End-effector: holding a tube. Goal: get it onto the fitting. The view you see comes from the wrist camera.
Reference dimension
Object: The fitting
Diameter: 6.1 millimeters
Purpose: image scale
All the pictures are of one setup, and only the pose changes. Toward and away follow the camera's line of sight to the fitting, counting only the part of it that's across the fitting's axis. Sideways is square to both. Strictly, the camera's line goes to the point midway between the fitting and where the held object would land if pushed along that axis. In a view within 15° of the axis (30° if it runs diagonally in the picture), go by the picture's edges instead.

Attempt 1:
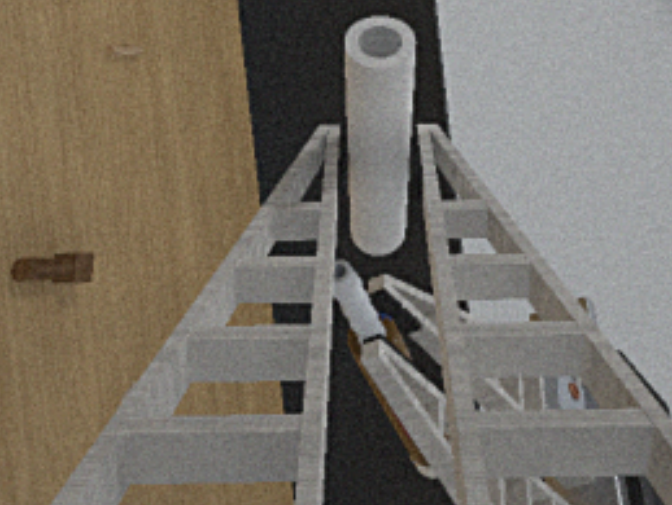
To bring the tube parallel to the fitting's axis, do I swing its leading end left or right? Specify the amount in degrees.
right, 12 degrees

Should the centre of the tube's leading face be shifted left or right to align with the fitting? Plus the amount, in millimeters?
left, 10.2 mm
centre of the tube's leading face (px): (378, 230)
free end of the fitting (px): (338, 271)
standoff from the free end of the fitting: 7.4 mm

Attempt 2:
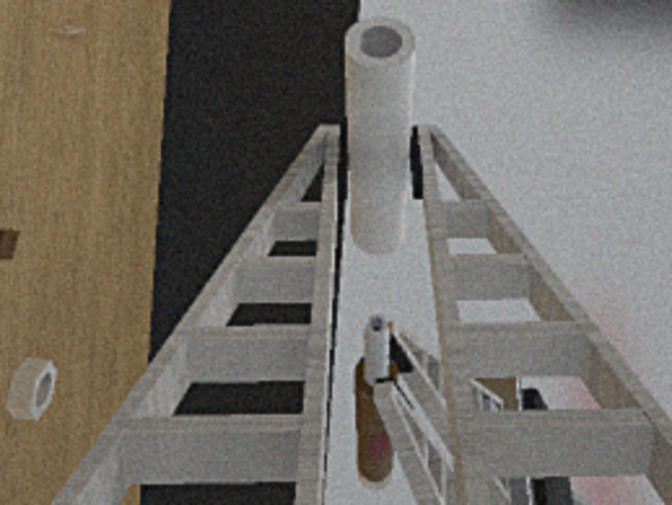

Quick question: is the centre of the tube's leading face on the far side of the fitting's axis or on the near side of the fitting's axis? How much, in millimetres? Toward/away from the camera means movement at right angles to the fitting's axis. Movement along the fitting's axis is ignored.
0.0 mm

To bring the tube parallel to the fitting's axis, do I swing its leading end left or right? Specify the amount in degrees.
0 degrees

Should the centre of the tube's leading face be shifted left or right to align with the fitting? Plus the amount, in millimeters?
0.0 mm
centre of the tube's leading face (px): (378, 230)
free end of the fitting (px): (376, 324)
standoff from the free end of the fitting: 40.8 mm

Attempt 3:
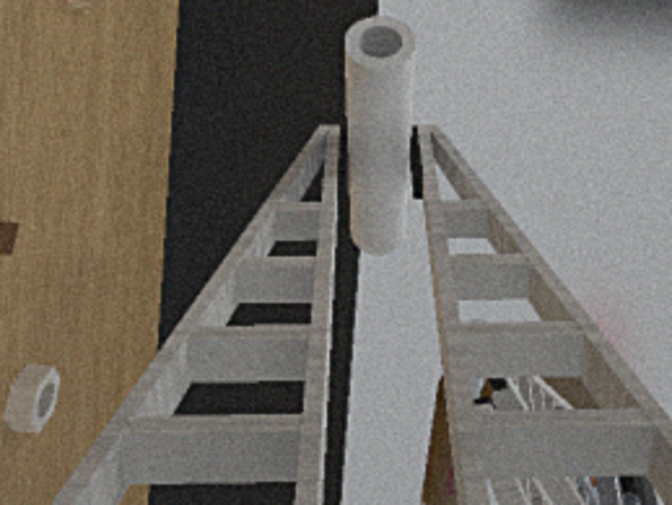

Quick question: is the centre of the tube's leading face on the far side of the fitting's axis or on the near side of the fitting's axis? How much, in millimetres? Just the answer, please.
far side, 15.4 mm

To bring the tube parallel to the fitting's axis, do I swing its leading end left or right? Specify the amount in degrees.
0 degrees

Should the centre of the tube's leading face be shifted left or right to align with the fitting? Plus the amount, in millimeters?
right, 20.1 mm
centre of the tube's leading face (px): (378, 230)
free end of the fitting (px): (477, 331)
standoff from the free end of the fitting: 2.7 mm

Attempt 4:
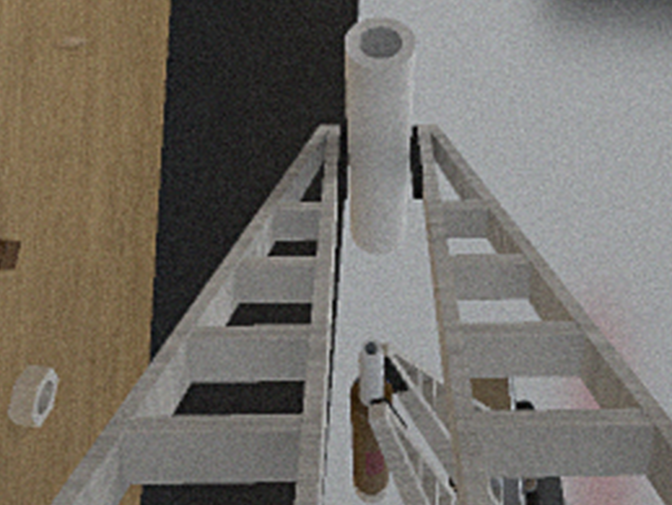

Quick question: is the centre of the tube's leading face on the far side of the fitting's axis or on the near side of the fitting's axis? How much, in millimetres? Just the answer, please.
far side, 2.0 mm

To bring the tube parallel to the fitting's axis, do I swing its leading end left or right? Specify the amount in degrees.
0 degrees

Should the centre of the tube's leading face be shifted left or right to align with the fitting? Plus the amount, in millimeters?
left, 1.3 mm
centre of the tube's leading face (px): (378, 230)
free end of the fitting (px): (371, 348)
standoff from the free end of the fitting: 49.7 mm

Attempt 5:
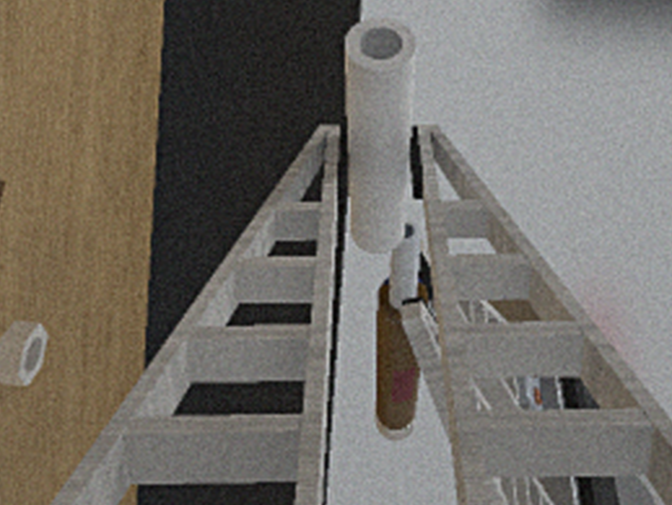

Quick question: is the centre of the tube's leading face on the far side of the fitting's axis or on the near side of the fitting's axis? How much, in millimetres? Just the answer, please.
near side, 0.9 mm

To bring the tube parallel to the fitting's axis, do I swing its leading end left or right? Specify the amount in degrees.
0 degrees

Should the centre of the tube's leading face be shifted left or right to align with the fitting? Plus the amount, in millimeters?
right, 5.6 mm
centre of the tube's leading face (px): (377, 229)
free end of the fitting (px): (406, 230)
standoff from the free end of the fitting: 1.4 mm

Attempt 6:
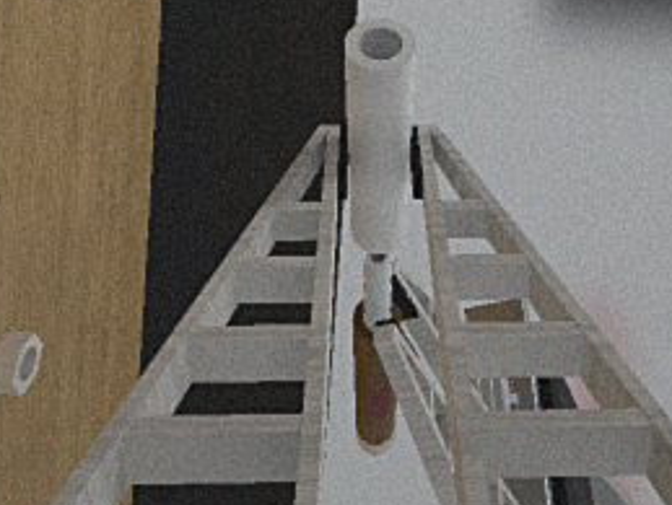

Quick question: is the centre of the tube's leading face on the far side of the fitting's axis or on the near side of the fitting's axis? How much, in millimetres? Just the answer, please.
near side, 0.1 mm

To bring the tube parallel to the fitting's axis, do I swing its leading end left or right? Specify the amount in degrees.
0 degrees

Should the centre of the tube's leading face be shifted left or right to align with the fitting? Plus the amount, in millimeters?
0.0 mm
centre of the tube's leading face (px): (378, 229)
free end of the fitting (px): (377, 256)
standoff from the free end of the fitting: 10.5 mm
